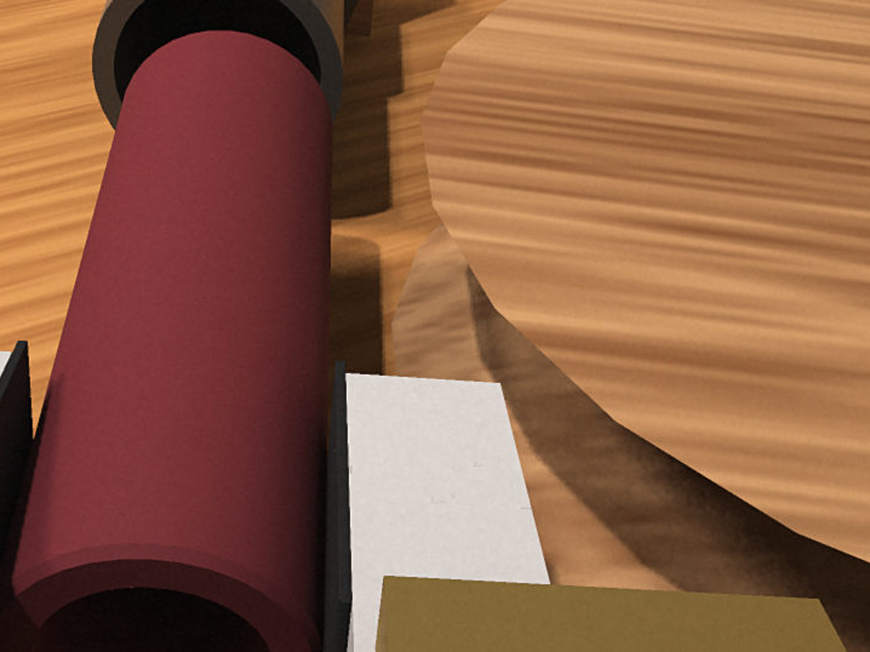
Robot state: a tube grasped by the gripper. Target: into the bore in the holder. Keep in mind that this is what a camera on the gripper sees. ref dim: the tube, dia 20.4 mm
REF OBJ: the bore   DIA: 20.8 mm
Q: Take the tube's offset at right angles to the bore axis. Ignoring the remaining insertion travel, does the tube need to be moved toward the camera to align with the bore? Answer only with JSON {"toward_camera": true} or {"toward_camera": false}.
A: {"toward_camera": true}
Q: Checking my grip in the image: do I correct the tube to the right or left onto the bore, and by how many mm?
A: Left, 2 mm
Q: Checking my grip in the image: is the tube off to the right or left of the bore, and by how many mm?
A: Right, 2 mm
